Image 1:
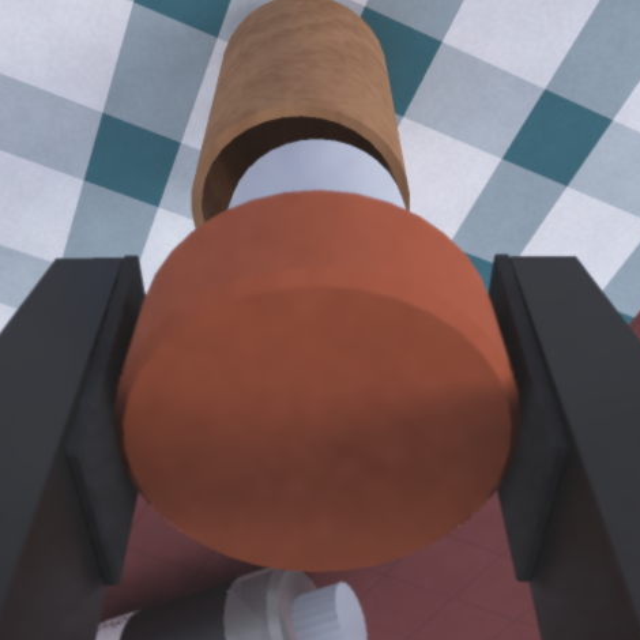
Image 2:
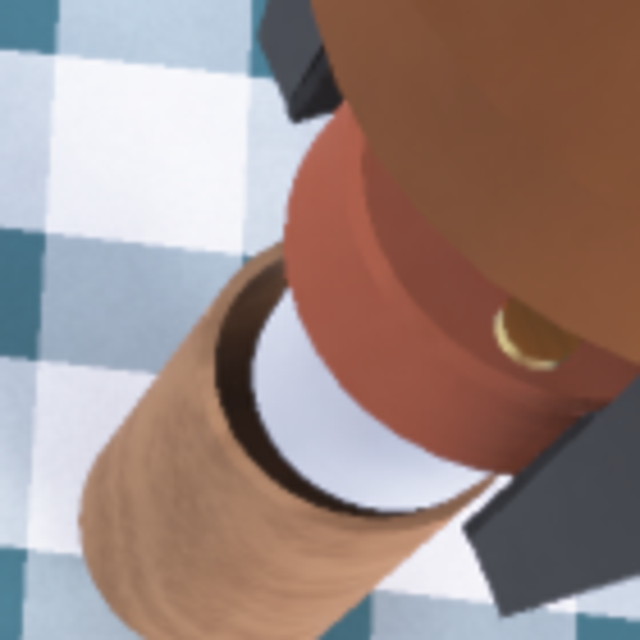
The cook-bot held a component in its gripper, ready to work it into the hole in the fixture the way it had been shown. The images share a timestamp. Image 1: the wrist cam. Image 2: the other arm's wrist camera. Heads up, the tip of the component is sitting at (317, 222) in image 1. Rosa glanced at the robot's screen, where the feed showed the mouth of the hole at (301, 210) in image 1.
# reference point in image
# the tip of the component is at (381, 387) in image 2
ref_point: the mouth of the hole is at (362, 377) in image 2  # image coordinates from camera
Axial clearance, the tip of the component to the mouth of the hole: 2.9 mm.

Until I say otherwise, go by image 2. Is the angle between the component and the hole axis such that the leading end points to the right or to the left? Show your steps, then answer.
Leading end at (381, 387)
20 mm back along its center line: (475, 296)
If it were straight, that would be at (466, 299)
The difference has a component of 9.8 px to the right
At about 12.86 px/mm, that's 9.8 / 12.86 = 0.8 mm
Its back end leans asin(0.8 / 20) = 2° that way, so its leading end points to the left
Final answer: Left
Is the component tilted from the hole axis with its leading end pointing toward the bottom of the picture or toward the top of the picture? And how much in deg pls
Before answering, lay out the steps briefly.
Leading end at (381, 387)
20 mm back along its center line: (475, 296)
If it were straight, that would be at (466, 299)
The difference has a component of 3.0 px toward the top of the picture
At about 12.07 px/mm, that's 3.0 / 12.07 = 0.2 mm
Its back end leans asin(0.2 / 20) = 1° that way, so its leading end points toward the bottom of the picture
Final answer: 1° down
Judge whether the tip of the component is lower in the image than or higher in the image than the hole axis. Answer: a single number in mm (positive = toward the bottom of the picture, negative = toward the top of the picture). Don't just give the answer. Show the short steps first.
Leading end at (381, 387), hole at (362, 377)
Gap along the axis ≈ 2.9 mm
Pushed straight in, it lands at (370, 399)
Its miss has a component of 21.9 px toward the bottom of the picture
Scale that way ≈ 11.16 px/mm
Offset = 21.9 / 11.16 = 2.0 mm
Final answer: 2.0
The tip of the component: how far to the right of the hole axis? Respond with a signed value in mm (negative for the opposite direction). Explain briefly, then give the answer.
Leading end at (381, 387), hole at (362, 377)
Gap along the axis ≈ 2.9 mm
Pushed straight in, it lands at (370, 399)
Its miss has a component of 6.1 px to the right
Scale that way ≈ 11.81 px/mm
Offset = 6.1 / 11.81 = 0.5 mm
Final answer: 0.5
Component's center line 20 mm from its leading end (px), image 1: (317, 313)
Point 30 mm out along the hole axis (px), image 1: (297, 363)
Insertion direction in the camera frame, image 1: [-0.01, -0.63, 0.77]
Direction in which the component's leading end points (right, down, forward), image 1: [-0.01, -0.60, 0.80]
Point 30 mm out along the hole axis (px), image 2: (489, 240)
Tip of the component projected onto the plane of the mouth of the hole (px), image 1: (317, 210)
